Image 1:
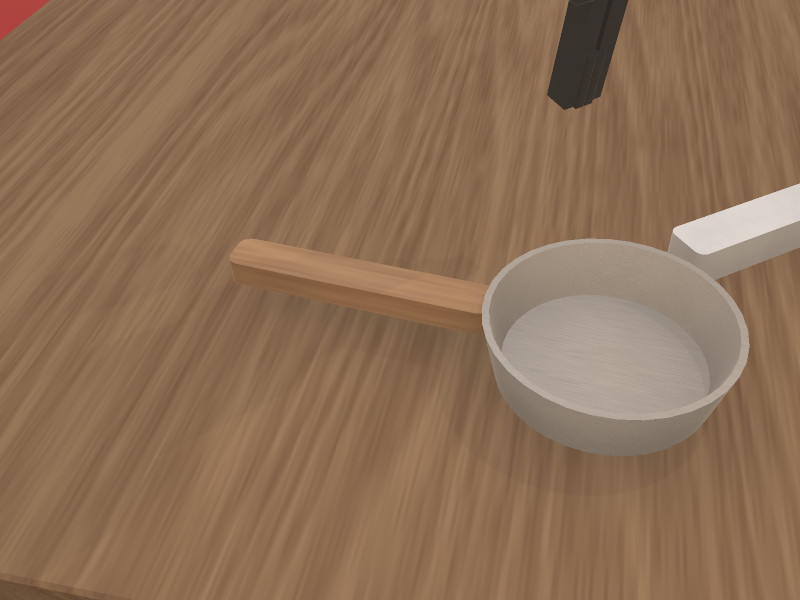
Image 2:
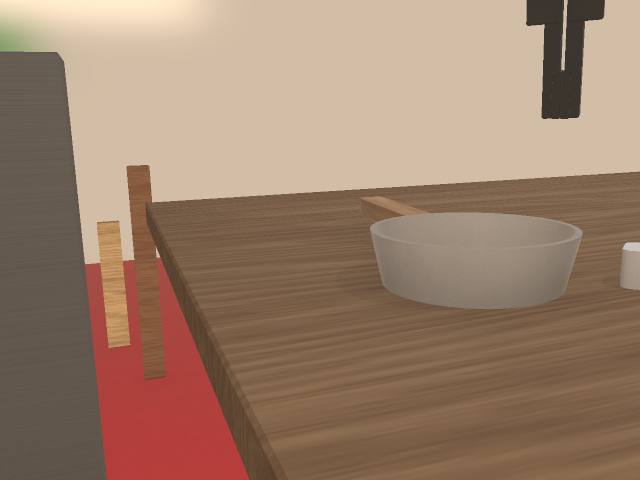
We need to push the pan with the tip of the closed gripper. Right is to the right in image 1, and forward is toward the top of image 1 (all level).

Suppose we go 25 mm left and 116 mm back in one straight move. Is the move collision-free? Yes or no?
Yes
